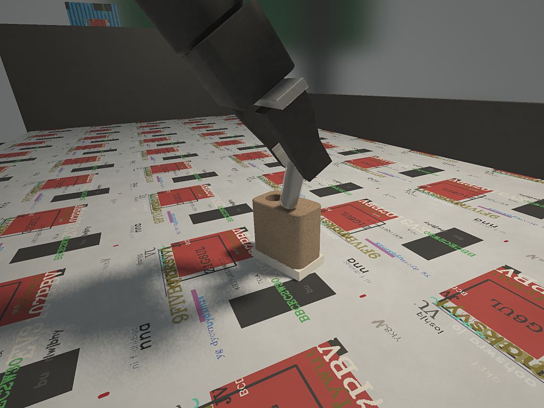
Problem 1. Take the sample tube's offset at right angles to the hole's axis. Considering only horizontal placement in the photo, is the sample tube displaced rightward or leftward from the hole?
It's displaced rightward.

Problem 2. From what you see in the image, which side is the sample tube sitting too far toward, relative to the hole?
The right

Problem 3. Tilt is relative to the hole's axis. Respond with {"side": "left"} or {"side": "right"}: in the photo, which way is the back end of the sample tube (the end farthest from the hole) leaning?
{"side": "right"}

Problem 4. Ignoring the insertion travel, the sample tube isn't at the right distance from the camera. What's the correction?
Move it farther from the camera.

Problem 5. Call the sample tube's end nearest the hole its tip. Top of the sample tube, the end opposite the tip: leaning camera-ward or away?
Camera-ward

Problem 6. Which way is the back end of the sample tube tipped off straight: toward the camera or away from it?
The back end is tipped toward the camera.

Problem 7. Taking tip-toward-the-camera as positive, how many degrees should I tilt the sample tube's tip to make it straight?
25 degrees
